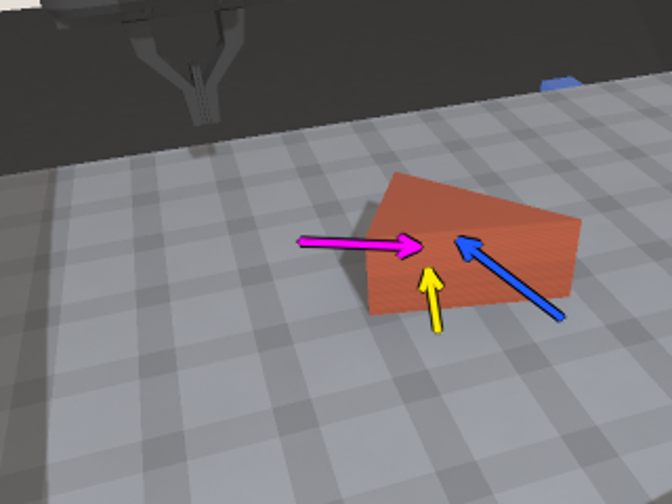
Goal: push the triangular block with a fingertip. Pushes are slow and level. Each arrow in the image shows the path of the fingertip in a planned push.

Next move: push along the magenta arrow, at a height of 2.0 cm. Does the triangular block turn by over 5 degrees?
No.
